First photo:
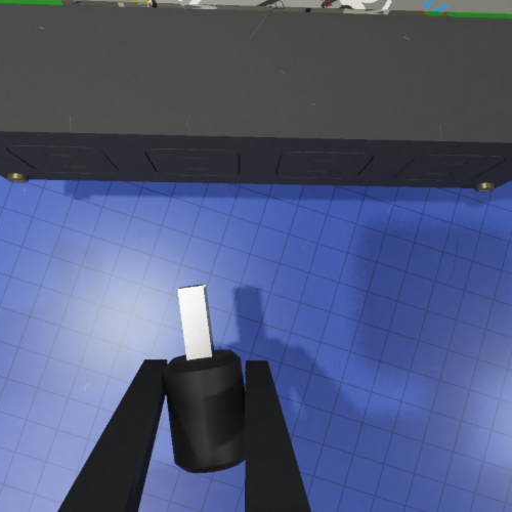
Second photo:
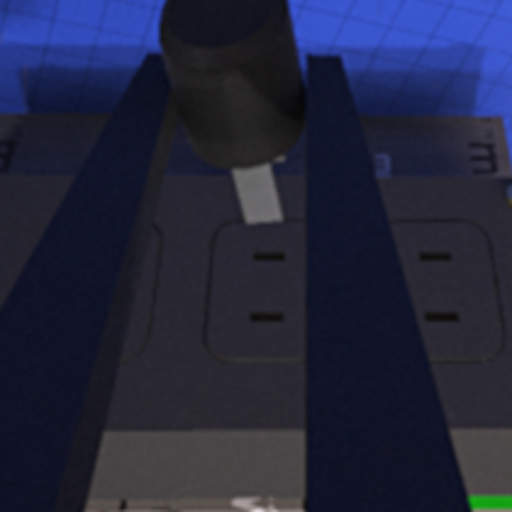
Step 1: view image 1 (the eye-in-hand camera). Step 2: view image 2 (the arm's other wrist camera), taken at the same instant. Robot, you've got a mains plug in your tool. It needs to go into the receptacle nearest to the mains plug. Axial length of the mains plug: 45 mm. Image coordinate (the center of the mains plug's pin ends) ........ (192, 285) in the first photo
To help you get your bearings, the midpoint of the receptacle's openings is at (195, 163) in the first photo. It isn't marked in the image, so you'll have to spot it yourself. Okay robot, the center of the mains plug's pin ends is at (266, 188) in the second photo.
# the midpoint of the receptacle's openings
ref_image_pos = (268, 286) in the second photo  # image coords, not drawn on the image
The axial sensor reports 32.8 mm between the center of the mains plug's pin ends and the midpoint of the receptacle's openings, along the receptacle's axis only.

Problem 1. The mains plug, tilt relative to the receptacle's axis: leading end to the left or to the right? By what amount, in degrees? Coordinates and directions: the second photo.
Right, 8°
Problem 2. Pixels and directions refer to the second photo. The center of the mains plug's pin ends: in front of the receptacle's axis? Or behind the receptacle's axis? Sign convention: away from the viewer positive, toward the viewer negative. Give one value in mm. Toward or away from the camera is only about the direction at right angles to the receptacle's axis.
0
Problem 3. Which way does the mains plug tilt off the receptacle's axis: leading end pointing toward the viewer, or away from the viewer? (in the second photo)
Toward
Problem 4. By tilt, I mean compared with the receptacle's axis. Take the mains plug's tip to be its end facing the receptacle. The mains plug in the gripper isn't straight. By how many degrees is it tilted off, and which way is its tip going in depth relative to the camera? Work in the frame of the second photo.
4°, tip toward the camera
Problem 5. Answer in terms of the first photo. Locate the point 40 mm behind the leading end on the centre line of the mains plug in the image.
(212, 438)
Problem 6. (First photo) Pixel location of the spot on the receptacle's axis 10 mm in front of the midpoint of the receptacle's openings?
(194, 200)
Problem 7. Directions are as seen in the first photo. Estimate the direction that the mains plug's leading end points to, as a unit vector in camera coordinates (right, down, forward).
[-0.13, -0.99, 0.06]
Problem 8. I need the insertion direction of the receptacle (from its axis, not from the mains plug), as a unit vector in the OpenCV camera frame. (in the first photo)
[0.01, -0.99, 0.12]
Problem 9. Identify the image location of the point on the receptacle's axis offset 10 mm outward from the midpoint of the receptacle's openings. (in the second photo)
(267, 258)
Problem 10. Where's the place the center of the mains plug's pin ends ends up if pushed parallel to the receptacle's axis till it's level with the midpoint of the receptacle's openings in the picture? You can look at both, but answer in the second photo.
(268, 285)
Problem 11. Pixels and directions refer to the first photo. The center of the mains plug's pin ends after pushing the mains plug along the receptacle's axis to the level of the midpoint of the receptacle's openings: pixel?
(195, 163)
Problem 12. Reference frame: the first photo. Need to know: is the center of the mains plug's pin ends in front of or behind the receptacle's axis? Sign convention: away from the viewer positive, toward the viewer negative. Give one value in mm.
0
